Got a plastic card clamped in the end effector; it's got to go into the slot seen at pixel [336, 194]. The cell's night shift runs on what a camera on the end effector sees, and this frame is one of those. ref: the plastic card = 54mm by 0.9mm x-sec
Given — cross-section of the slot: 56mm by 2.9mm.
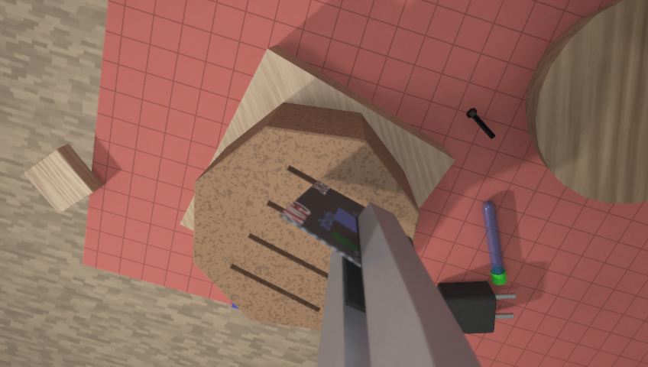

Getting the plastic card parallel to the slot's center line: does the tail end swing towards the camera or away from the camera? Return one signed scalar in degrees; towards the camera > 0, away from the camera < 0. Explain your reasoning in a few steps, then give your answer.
If it were straight, the plastic card would be seen about 25° from end-on
It's seen about 11° from end-on
Its tail end leans 25 - 11 = 14° towards the camera, so its tip points away from the camera
Answer: -14

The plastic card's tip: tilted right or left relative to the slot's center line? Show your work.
Tip at (364, 209)
50 mm back along its center line: (360, 234)
If it were straight, that would be at (369, 264)
The difference has a component of 8.0 px left
At about 2.63 px/mm, that's 8.0 / 2.63 = 3.0 mm
Its tail end leans asin(3.0 / 50) = 3° that way, so its tip points right
Answer: right

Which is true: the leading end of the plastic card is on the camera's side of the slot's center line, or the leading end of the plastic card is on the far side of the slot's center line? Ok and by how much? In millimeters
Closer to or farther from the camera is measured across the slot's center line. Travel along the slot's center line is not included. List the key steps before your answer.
Tip at (364, 209), slot at (336, 194)
Gap along the axis ≈ 6.3 mm
Pushed straight in, it lands at (363, 204)
Its miss has a component of 10.6 px away from the camera
Scale that way ≈ 1.81 px/mm
Offset = 10.6 / 1.81 = 5.9 mm
Answer: 5.9 mm to the far side

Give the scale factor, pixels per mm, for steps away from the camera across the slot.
1.8

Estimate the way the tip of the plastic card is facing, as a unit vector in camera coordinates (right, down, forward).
[0.12, -0.12, 0.99]
